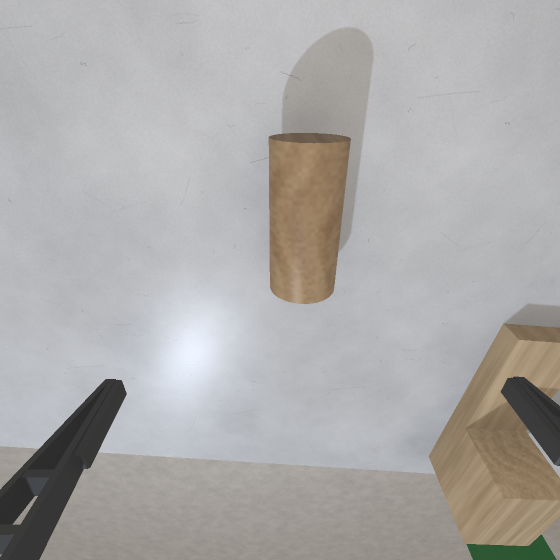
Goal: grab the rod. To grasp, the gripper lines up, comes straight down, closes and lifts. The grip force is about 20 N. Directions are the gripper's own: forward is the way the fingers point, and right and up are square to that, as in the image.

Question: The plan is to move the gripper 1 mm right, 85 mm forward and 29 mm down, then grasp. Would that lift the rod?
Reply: No.

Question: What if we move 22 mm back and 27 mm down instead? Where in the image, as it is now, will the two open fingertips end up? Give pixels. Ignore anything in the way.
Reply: [116, 519] and [516, 516]

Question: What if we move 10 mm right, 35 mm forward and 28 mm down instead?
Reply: [199, 366] and [453, 364]

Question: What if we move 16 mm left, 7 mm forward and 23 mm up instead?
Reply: [55, 306] and [458, 304]
